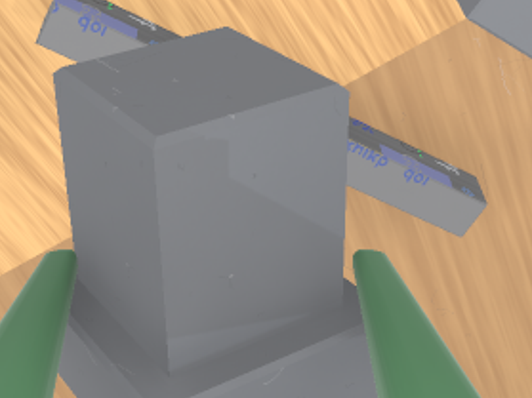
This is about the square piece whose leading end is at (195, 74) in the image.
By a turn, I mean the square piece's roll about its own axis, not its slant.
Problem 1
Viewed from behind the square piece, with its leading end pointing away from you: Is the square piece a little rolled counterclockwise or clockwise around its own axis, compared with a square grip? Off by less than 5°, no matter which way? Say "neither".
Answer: Clockwise

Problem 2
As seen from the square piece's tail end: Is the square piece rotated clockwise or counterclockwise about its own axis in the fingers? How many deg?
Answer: Clockwise, 32°

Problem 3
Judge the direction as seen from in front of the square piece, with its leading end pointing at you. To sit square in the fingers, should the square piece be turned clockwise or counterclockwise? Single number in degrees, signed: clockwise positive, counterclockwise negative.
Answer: 32
